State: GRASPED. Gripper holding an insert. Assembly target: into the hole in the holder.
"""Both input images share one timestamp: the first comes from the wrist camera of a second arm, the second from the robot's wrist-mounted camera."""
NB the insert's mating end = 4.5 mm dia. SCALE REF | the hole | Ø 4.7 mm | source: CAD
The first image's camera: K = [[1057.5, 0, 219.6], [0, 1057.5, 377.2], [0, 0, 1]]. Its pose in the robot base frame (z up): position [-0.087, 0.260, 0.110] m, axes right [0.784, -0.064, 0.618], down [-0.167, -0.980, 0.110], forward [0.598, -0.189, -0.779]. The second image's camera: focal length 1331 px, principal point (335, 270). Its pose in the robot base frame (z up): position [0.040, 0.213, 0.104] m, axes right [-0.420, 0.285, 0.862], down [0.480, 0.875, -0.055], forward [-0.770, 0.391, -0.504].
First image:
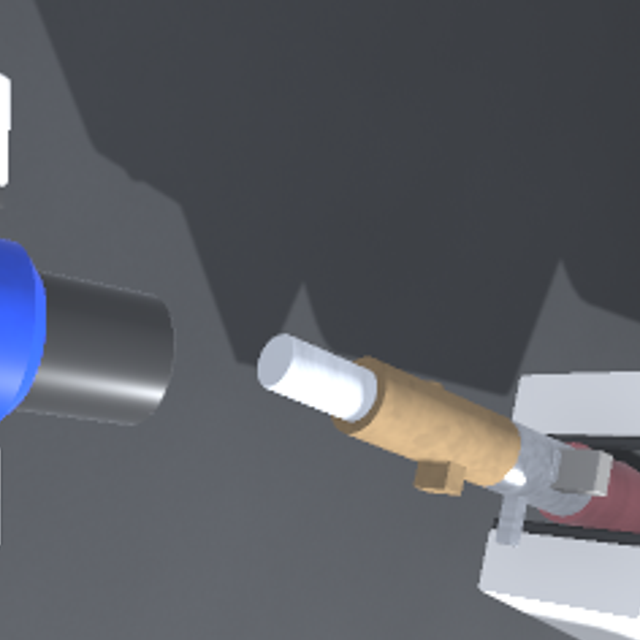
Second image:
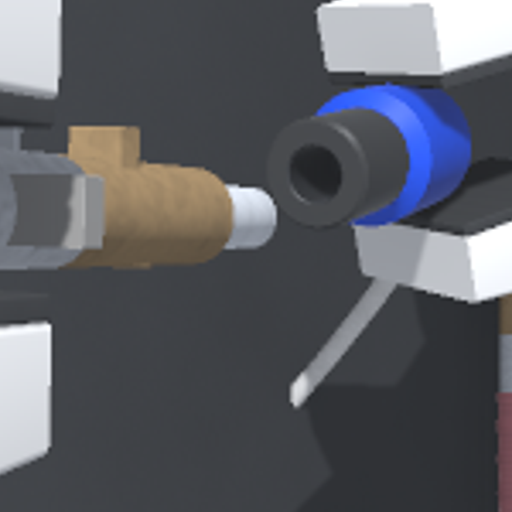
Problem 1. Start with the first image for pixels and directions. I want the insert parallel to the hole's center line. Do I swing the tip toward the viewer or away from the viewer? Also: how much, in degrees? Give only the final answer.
toward, 1 degree
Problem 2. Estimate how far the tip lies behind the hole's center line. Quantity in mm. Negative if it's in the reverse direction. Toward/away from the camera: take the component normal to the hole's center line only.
0.3
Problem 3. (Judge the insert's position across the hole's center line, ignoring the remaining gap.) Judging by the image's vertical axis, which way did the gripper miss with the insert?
Up
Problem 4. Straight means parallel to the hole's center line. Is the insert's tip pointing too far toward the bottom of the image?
No
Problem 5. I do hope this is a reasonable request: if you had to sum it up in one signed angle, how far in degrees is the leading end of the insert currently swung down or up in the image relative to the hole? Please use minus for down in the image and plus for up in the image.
+10°
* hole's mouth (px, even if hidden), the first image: (143, 360)
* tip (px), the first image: (274, 360)
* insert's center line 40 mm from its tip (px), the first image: (591, 492)
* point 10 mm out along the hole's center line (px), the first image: (257, 379)
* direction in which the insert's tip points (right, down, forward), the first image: [-0.79, -0.31, -0.52]
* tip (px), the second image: (250, 218)
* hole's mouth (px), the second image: (314, 174)
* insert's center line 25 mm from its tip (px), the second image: (50, 210)
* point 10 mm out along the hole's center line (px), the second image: (259, 192)
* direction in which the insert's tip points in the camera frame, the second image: [0.40, -0.02, 0.92]
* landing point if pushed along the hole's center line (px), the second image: (314, 195)
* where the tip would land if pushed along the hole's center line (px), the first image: (145, 336)
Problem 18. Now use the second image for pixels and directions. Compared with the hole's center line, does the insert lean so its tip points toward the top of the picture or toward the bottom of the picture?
down
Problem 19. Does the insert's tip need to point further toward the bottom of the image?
No
